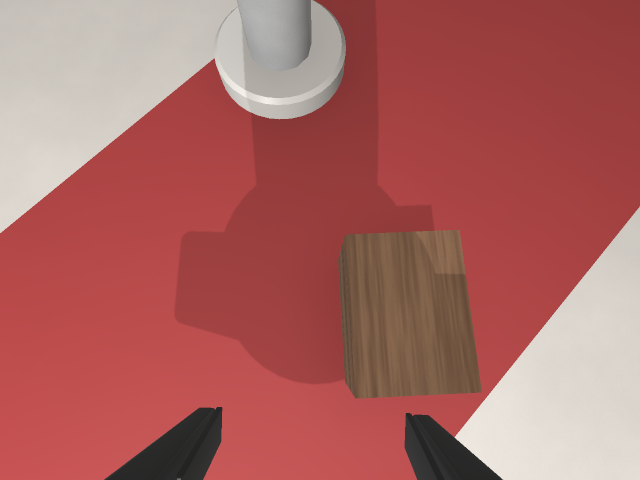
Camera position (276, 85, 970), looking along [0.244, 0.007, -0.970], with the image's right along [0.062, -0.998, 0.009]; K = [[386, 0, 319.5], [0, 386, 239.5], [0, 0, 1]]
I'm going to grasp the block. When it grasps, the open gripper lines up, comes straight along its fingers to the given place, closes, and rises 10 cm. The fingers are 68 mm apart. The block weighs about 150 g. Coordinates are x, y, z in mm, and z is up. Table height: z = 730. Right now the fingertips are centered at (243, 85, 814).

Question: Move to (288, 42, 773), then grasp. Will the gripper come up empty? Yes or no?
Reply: No

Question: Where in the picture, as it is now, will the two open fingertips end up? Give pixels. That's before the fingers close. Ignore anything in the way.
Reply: (336, 315) and (471, 319)

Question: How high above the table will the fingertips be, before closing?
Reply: 43 mm

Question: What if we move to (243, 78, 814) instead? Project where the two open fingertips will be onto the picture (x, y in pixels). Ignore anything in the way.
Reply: (240, 427) and (423, 433)

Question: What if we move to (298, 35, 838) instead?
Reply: (368, 275) and (565, 282)
